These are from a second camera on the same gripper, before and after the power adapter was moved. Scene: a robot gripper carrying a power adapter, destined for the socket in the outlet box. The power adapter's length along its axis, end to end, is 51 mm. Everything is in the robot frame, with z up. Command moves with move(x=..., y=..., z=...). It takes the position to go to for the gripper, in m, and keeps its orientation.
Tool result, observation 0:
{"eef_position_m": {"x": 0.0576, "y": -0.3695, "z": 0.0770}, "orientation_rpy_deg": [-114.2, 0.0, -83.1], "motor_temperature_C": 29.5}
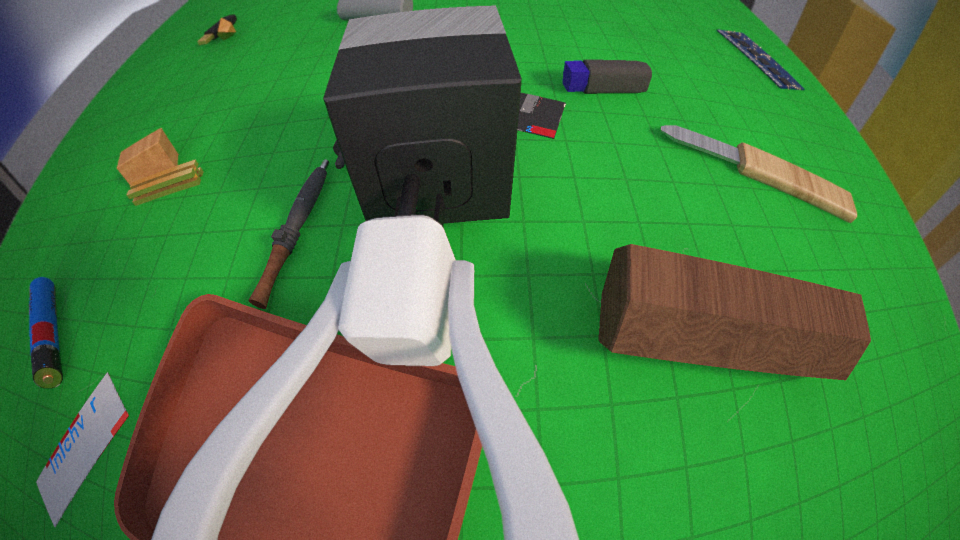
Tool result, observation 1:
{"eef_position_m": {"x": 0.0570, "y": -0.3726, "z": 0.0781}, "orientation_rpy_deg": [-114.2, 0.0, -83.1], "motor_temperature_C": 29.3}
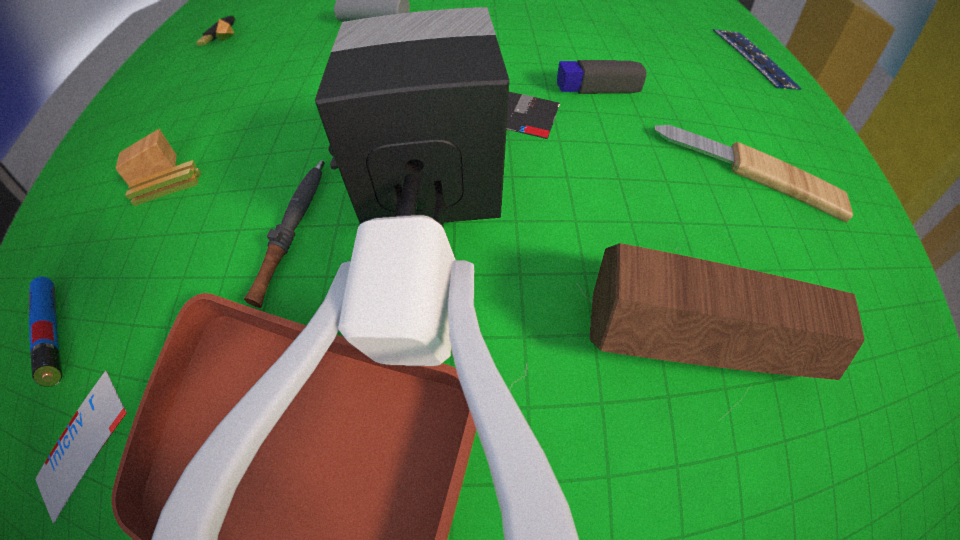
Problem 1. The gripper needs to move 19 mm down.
move(x=0.0570, y=-0.3726, z=0.0591)
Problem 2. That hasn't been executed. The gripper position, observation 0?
{"x": 0.0576, "y": -0.3695, "z": 0.0770}
